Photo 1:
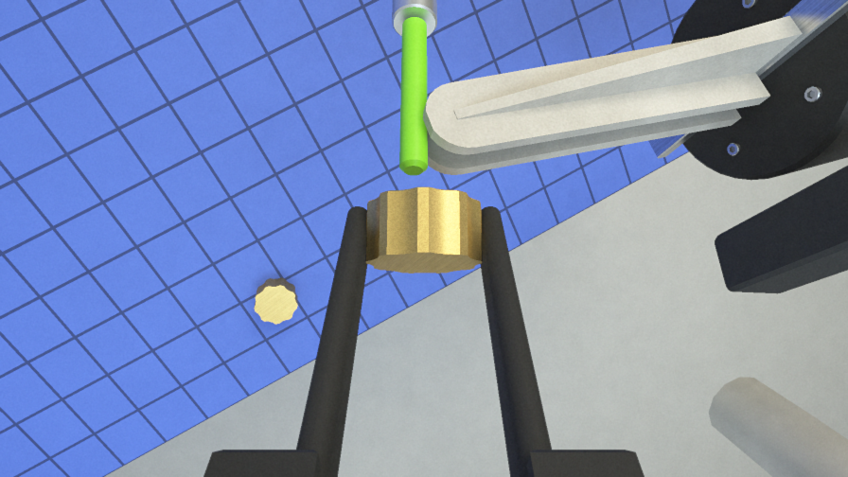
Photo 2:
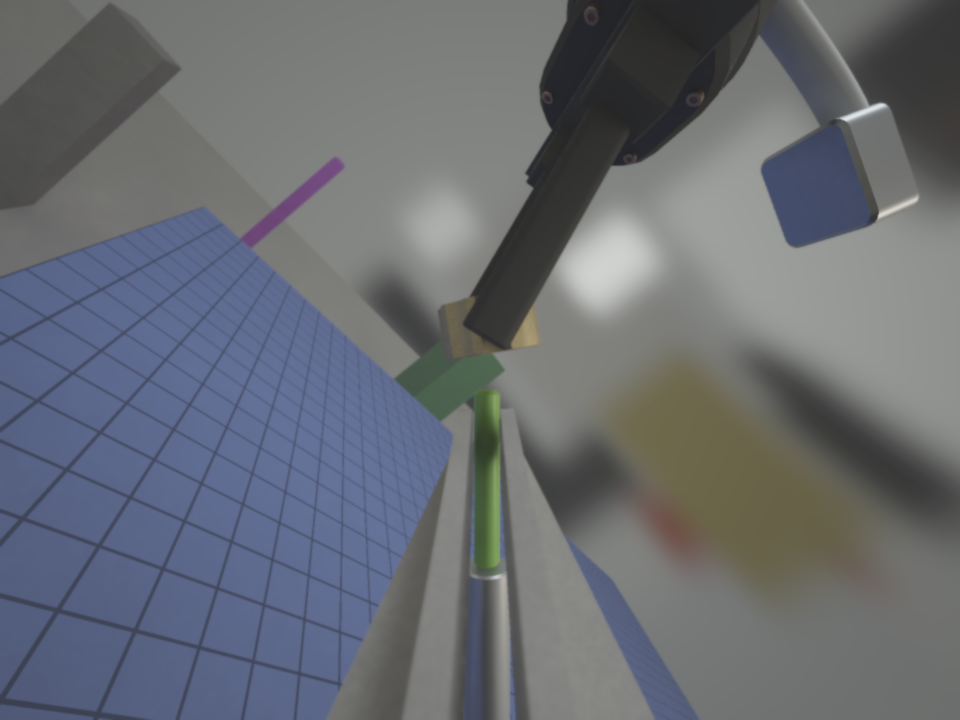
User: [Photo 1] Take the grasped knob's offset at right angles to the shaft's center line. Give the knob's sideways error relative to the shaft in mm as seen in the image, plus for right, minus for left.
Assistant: +2.9 mm
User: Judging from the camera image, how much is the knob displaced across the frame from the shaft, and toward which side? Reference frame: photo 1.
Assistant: 2.9 mm toward the right
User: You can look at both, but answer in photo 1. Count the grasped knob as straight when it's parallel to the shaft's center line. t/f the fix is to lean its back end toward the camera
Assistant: true
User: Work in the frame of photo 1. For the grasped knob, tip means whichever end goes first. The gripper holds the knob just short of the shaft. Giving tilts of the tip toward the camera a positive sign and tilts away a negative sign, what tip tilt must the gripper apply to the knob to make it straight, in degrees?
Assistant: -10°
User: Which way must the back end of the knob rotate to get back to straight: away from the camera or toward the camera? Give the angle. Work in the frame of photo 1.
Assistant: Toward the camera, 10°
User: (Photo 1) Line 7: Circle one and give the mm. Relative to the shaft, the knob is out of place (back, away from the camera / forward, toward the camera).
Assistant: Forward, toward the camera, 1.7 mm
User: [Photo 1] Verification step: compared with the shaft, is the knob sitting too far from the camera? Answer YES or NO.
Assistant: NO
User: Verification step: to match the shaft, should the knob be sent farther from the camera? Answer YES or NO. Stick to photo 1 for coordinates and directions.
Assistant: YES
